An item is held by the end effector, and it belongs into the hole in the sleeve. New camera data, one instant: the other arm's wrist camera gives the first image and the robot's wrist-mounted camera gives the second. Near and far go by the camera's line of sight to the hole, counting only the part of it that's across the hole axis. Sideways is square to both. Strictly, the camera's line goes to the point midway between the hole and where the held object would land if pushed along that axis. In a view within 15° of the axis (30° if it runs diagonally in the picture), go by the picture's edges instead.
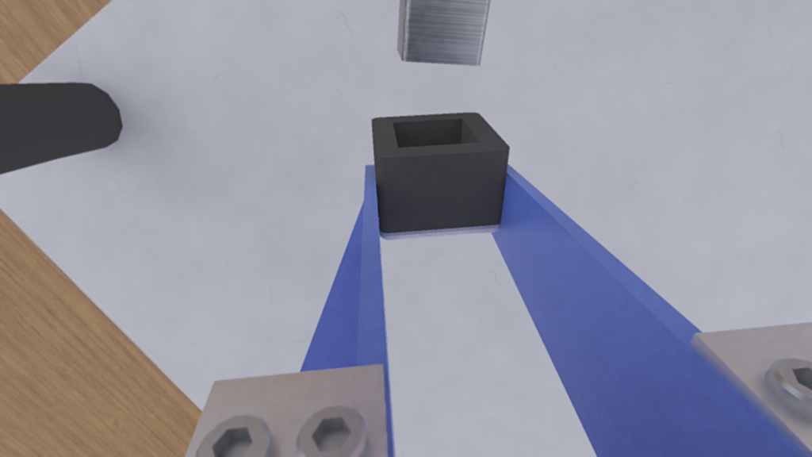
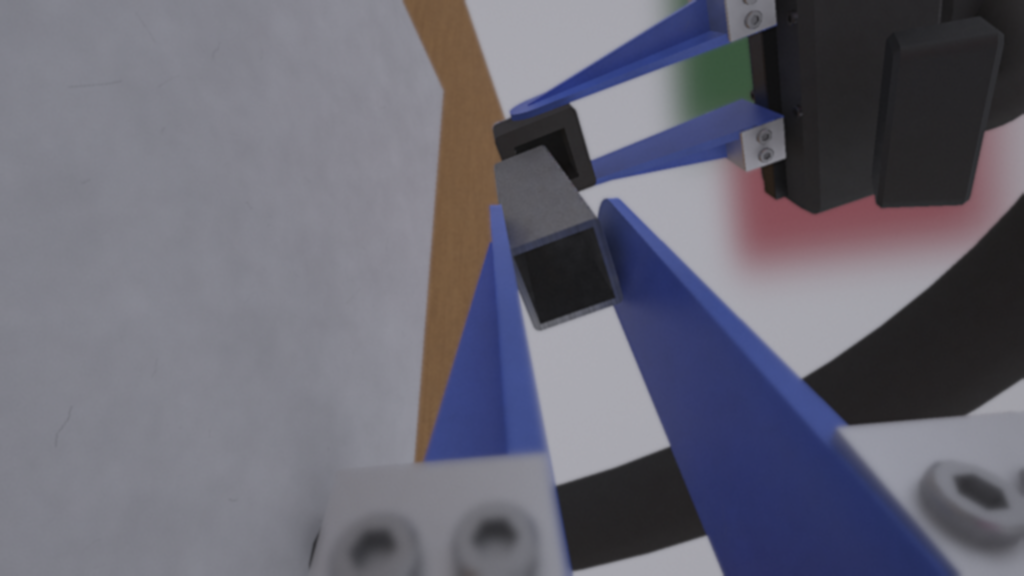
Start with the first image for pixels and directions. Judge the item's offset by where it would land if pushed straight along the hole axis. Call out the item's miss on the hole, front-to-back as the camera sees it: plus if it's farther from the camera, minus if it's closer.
+10 mm
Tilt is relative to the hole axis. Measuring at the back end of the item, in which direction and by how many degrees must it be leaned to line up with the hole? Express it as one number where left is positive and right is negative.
+6°
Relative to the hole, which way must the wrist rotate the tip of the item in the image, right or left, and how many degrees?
Right, 6 degrees
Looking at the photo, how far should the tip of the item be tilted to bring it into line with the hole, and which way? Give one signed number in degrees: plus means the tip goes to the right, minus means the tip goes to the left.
6°
